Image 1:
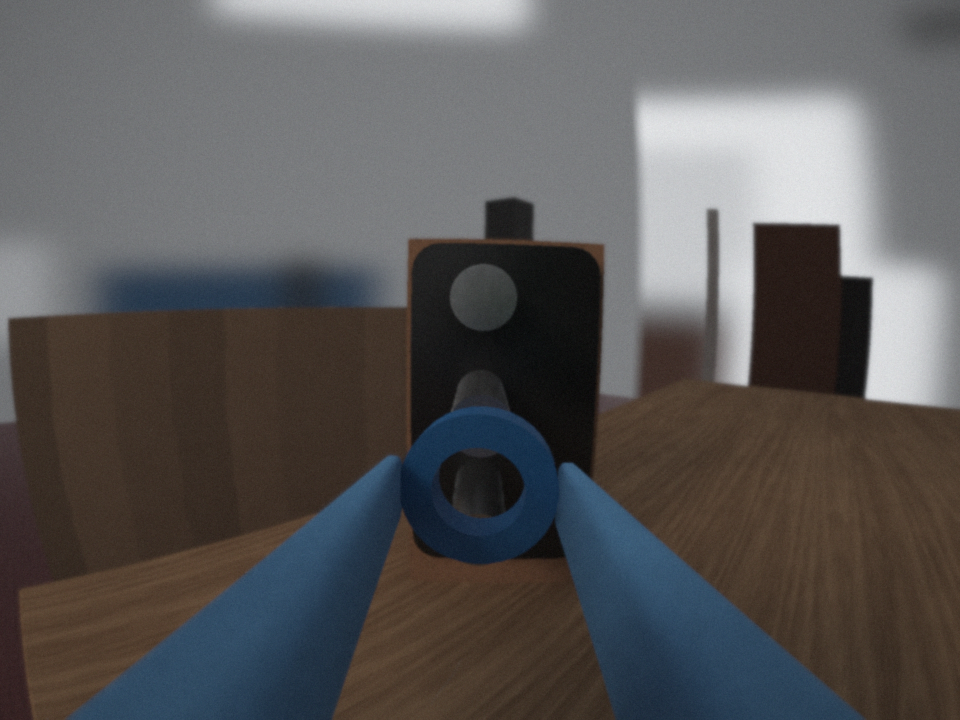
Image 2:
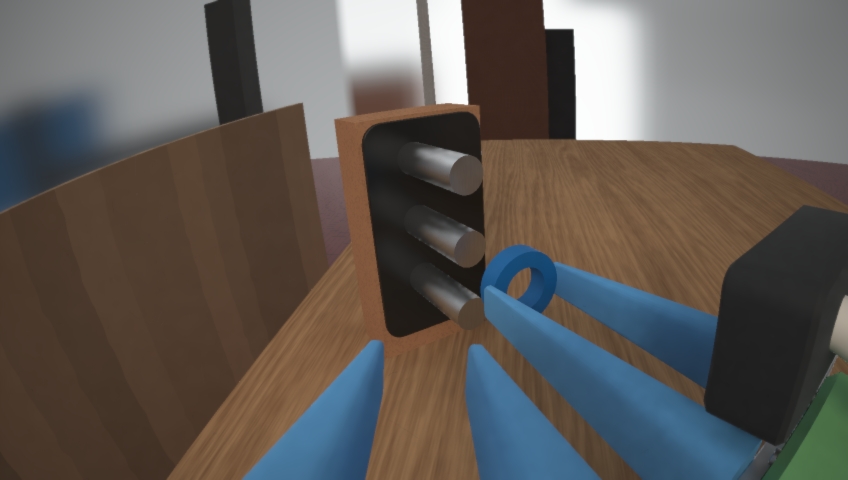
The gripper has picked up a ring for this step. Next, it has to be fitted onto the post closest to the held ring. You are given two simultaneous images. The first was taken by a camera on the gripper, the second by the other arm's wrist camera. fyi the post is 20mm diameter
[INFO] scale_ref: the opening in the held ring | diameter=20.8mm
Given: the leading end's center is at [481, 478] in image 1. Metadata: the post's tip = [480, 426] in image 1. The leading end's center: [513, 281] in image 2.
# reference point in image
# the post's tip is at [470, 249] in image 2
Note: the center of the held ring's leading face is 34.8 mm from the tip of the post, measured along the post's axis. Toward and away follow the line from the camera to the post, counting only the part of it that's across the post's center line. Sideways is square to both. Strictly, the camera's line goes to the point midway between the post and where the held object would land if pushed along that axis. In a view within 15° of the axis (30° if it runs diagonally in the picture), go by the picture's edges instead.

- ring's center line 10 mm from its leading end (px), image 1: [478, 492]
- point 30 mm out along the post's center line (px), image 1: [480, 456]
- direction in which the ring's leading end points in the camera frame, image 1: [0.08, -0.07, 0.99]
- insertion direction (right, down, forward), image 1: [0.00, -0.11, 0.99]
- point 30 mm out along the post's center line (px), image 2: [506, 269]
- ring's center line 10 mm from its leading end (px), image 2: [525, 289]
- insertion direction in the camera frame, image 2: [-0.48, -0.31, 0.82]
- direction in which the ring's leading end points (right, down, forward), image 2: [-0.40, -0.30, 0.86]
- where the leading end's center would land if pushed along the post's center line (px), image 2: [471, 256]
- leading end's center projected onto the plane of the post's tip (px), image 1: [481, 439]
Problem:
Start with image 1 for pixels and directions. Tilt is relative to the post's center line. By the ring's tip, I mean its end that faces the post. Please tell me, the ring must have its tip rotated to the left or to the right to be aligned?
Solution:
To the left.
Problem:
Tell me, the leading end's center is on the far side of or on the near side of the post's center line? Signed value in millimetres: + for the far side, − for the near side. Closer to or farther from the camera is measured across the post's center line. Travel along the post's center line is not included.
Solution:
4
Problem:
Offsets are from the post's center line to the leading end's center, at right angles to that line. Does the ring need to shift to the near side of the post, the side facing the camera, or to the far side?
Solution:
near
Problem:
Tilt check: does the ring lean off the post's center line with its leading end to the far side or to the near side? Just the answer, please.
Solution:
far side
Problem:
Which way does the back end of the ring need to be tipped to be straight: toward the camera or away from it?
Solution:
The back end needs to be tipped away from the camera.
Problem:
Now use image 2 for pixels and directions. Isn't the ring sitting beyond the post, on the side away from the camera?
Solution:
Yes
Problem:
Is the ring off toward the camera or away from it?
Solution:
away
